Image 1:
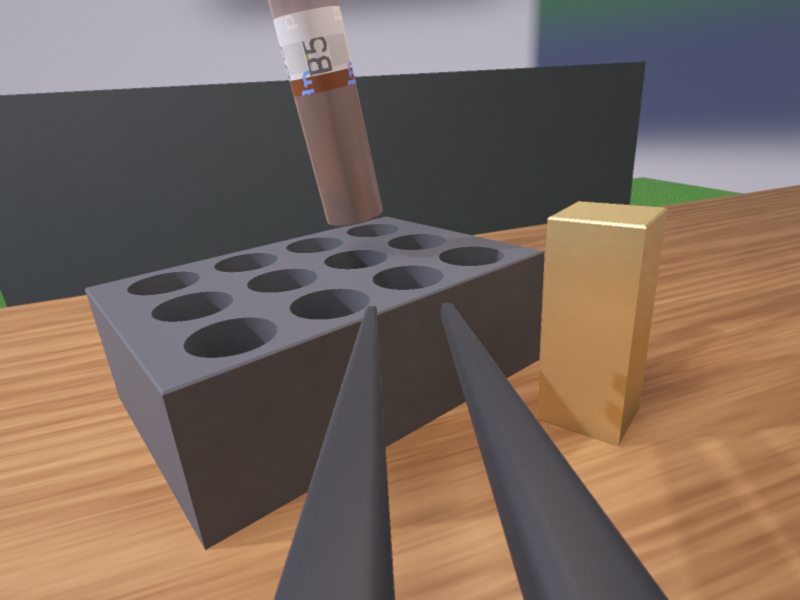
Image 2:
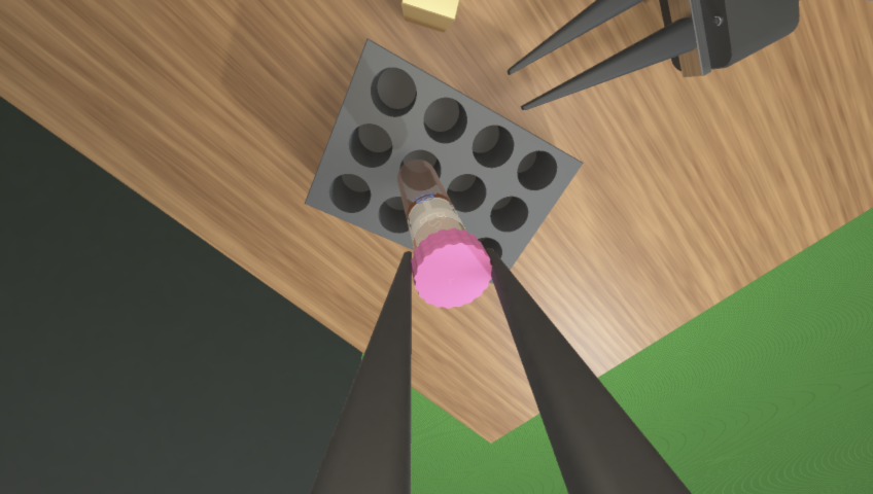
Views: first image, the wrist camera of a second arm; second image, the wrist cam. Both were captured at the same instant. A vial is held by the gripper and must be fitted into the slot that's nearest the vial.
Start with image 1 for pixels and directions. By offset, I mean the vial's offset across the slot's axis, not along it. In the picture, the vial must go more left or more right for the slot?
More left
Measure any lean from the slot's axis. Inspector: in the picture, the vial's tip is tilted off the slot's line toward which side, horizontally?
Right
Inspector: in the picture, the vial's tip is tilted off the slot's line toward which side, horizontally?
Right
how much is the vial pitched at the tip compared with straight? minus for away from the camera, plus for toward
-3.8°
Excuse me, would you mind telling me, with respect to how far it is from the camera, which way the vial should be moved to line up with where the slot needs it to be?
Nearer the camera
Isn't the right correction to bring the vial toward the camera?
Yes
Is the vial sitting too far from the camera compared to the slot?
Yes
